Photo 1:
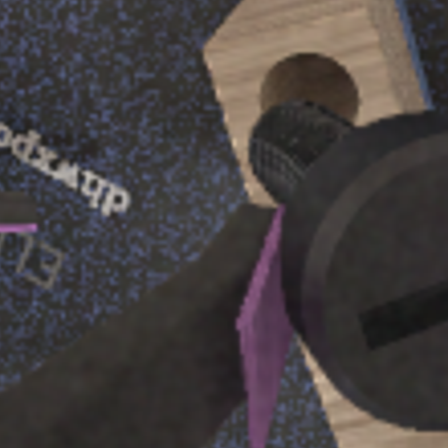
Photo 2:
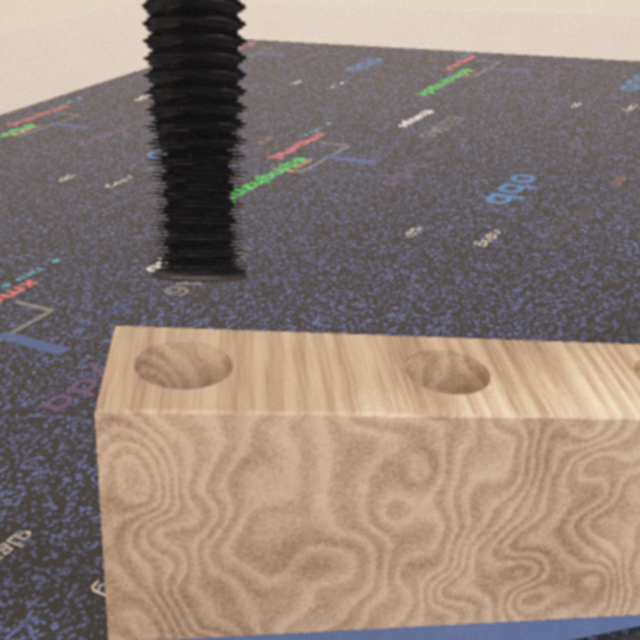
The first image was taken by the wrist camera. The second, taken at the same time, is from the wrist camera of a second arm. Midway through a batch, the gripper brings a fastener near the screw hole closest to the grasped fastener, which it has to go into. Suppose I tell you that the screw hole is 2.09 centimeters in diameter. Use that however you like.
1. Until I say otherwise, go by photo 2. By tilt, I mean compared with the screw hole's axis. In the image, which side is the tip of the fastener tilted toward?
Right

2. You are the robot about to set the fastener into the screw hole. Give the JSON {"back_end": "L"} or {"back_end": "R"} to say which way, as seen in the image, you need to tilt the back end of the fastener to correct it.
{"back_end": "R"}

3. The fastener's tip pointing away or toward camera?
toward

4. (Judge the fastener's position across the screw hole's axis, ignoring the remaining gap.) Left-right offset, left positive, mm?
-3.1 mm

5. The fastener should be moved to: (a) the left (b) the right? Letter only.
a
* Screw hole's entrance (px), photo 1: (309, 100)
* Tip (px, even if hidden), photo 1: (297, 148)
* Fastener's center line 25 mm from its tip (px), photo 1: (328, 175)
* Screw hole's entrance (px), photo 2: (184, 364)
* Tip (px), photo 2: (200, 278)
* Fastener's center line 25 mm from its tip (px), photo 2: (197, 153)
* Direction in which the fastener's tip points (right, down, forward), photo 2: [-0.03, 0.98, 0.19]
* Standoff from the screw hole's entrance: 21.4 mm
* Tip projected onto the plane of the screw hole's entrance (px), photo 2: (199, 367)
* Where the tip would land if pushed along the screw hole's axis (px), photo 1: (308, 116)
